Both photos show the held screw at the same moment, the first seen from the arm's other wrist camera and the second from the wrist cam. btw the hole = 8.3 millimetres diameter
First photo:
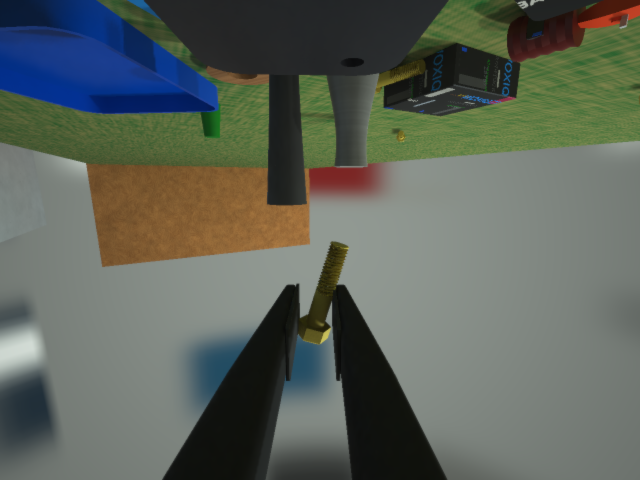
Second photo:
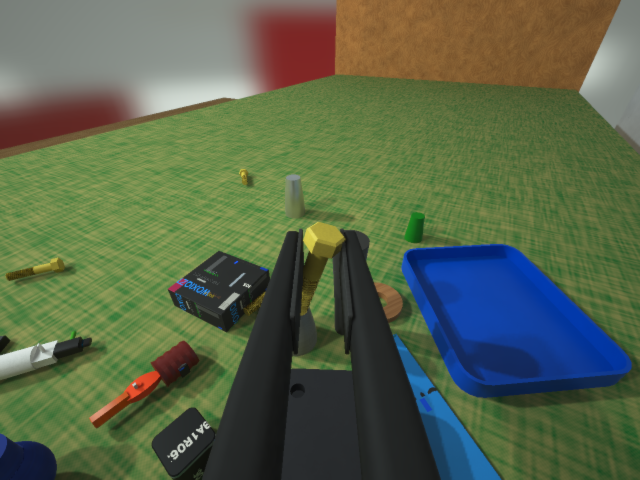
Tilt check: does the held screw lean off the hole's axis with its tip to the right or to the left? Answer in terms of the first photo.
right
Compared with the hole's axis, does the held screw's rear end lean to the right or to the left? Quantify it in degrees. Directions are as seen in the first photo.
left, 17 degrees
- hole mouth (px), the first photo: [352, 62]
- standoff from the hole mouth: 65 mm
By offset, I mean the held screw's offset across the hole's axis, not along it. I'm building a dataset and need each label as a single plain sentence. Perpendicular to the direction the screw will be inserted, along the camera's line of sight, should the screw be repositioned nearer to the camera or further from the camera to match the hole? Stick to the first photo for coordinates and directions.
It should be repositioned nearer to the camera.
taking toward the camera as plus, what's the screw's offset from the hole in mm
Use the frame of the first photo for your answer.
-1 mm
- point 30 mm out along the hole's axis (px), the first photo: [350, 152]
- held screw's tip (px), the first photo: [339, 244]
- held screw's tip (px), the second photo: [298, 308]
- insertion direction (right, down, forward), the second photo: [0.00, 0.81, 0.59]
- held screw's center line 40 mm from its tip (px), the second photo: [325, 235]
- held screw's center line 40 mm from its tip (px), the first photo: [311, 332]
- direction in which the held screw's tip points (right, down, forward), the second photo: [-0.29, 0.77, 0.56]
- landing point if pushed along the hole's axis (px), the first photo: [342, 64]
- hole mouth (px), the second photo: [297, 390]
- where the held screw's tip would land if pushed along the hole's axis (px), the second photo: [303, 387]
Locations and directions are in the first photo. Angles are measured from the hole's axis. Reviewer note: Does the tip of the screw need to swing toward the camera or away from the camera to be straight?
The tip needs to swing 2° toward the camera.
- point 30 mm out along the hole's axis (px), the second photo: [294, 359]
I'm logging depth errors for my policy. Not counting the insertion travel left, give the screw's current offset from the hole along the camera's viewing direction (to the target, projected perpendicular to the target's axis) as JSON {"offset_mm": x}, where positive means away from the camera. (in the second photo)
{"offset_mm": 1}
